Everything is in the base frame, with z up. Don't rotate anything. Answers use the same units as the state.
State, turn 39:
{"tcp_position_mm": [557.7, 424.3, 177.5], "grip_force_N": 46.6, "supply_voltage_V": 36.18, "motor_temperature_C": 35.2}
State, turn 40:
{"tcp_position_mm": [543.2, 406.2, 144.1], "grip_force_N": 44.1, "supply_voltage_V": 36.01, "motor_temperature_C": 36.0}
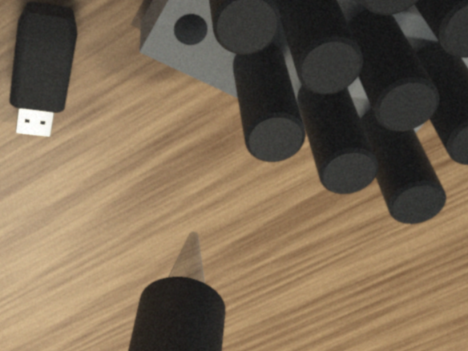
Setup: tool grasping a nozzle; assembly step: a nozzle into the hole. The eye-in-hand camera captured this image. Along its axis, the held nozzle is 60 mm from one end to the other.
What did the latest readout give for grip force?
44.1 N

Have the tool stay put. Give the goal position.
[543.2, 406.2, 144.1]
